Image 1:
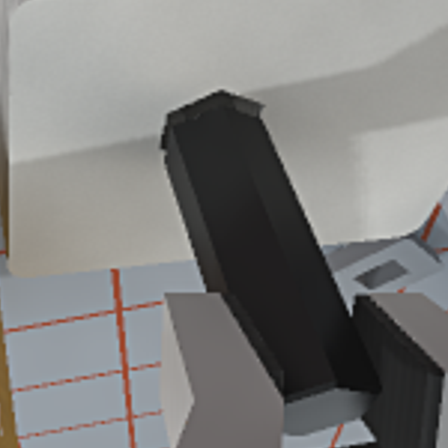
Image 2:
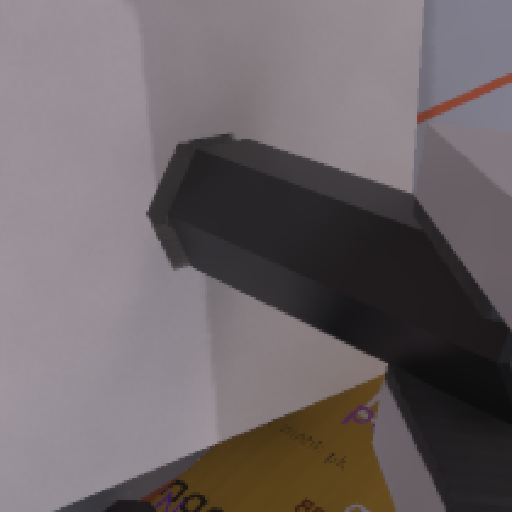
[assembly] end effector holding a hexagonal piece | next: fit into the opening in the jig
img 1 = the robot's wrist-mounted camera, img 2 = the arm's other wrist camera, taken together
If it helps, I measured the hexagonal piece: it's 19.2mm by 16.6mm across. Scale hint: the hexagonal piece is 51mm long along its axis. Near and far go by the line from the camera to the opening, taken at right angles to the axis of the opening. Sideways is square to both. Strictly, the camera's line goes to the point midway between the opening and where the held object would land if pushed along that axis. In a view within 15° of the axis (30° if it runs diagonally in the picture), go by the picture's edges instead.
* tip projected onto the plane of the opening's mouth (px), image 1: (209, 132)
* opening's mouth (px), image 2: (203, 200)
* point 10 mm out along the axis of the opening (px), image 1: (227, 171)
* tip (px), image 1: (210, 137)
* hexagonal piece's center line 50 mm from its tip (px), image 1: (315, 409)
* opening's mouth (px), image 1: (210, 127)
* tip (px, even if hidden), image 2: (216, 200)
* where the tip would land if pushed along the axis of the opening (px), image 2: (210, 198)
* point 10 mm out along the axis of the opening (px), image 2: (255, 221)
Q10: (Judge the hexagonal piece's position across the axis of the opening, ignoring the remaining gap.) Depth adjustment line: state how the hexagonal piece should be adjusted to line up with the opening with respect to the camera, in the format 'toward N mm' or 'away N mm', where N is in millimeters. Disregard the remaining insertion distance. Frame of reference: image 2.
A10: toward 1.2 mm
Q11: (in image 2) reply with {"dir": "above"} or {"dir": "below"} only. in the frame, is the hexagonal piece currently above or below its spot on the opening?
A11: {"dir": "above"}
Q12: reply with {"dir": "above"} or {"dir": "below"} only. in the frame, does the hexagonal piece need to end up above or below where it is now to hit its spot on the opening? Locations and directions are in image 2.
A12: {"dir": "below"}
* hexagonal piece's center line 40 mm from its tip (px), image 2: (467, 303)
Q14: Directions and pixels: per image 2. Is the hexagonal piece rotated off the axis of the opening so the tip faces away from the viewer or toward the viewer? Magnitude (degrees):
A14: 0.0 deg
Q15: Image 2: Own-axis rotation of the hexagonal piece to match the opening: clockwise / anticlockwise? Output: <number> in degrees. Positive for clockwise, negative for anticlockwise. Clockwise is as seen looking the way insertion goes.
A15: 0.0
